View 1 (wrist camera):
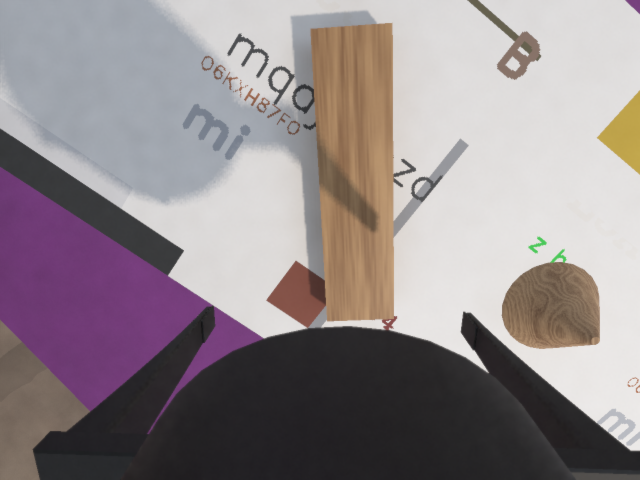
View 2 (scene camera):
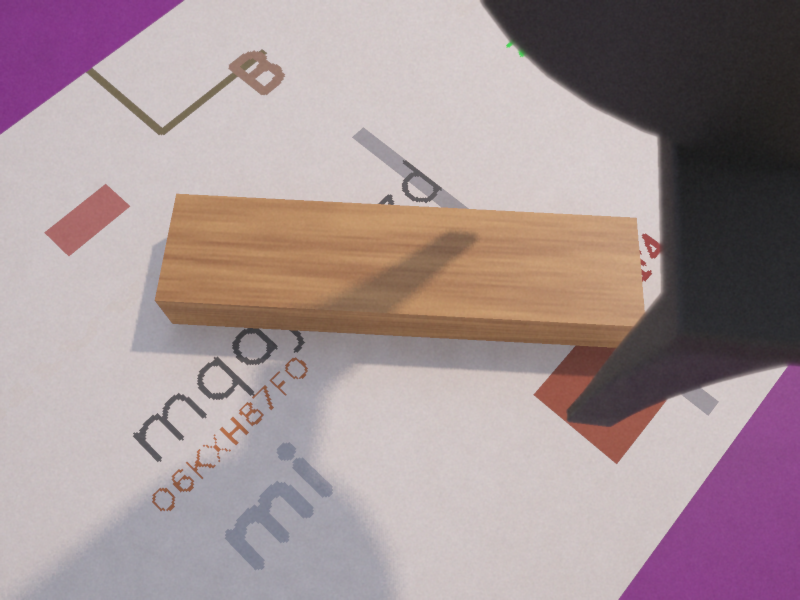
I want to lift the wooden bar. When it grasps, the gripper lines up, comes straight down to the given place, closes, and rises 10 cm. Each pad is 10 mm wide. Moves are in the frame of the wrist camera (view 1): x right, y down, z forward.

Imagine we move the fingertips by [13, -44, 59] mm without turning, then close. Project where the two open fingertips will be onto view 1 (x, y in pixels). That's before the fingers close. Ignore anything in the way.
[266, 221] and [444, 224]

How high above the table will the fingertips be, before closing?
13 mm

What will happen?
It's held firmly, and lifts cleanly.

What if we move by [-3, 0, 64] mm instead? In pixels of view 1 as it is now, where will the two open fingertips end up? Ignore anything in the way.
[240, 293] and [414, 297]
